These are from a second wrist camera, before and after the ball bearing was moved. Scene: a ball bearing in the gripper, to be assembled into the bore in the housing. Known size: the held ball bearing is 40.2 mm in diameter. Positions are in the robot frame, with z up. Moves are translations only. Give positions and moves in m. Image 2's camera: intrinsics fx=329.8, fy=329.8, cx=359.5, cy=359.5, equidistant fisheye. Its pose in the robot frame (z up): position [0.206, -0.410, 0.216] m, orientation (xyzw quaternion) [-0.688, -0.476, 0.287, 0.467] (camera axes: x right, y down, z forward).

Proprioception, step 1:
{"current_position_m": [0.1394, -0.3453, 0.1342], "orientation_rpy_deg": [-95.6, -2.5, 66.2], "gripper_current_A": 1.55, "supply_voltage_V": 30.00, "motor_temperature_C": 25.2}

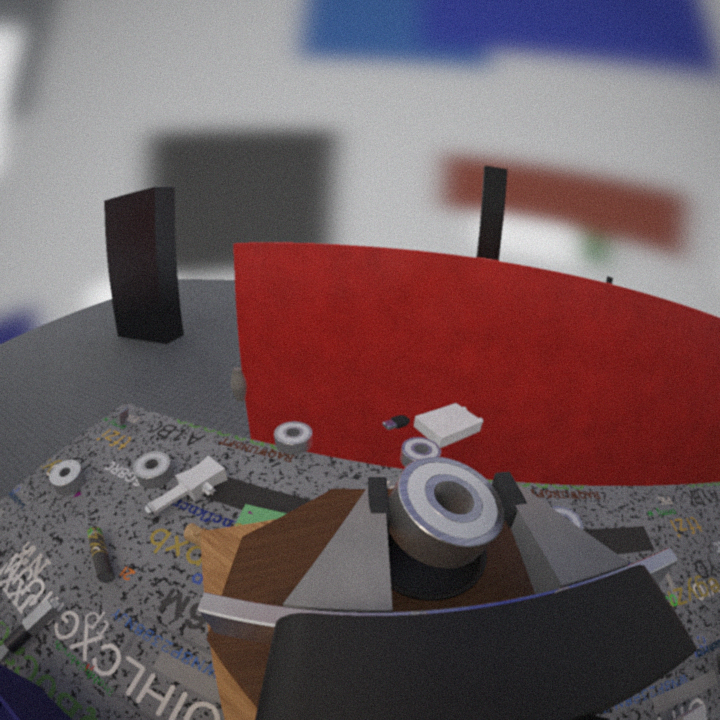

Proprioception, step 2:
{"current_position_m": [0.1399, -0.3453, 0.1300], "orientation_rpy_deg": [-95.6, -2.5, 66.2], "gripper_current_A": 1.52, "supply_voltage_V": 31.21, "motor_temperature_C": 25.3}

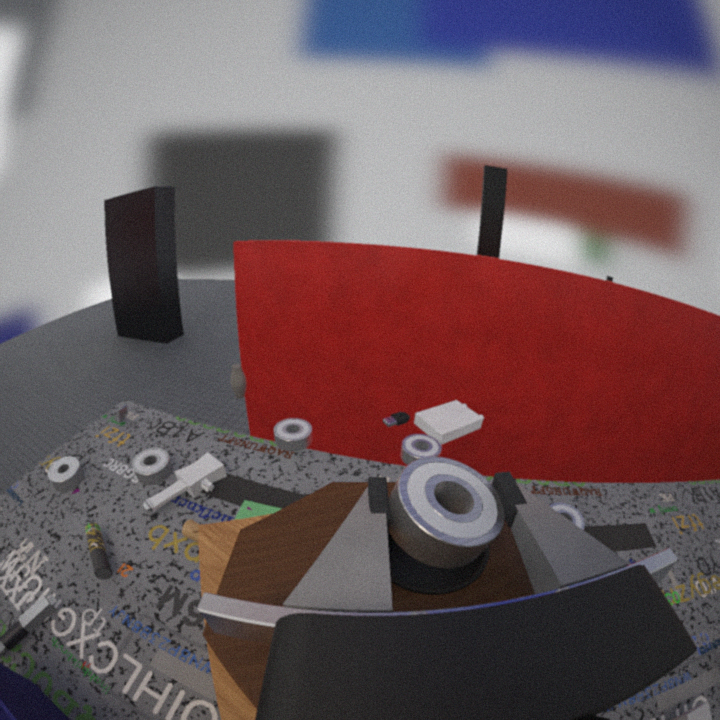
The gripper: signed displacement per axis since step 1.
[0.0005, 0.0000, -0.0042]
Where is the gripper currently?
[0.1399, -0.3453, 0.1300]
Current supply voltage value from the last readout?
31.21 V
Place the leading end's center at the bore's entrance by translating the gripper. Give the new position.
[0.1429, -0.3475, 0.1202]
